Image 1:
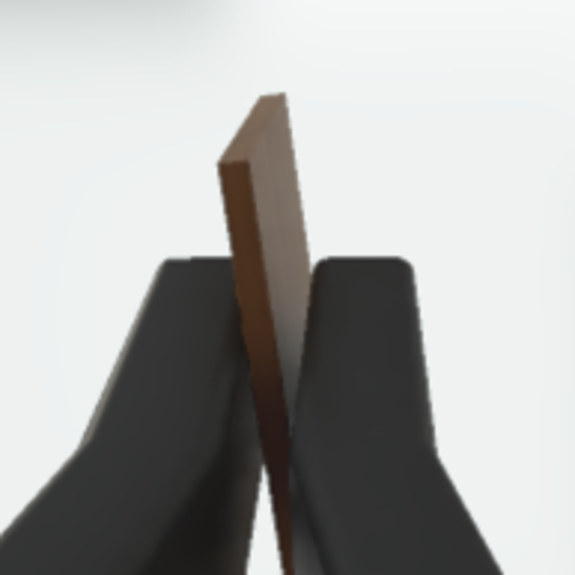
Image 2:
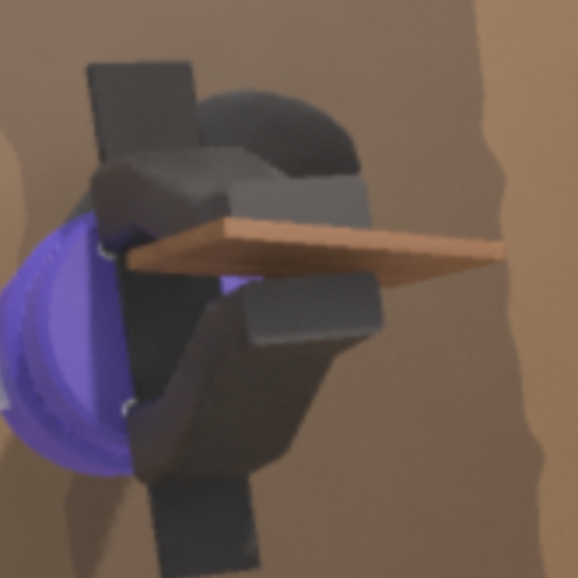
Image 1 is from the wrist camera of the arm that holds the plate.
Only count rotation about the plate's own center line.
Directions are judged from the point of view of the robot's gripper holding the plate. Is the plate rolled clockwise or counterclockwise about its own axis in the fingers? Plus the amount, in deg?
7° counterclockwise

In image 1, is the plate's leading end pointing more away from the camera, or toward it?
away

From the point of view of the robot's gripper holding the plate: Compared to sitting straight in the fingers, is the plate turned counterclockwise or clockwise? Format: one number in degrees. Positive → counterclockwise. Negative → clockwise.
7

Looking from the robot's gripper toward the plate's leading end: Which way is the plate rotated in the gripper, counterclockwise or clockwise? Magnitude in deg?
7° counterclockwise
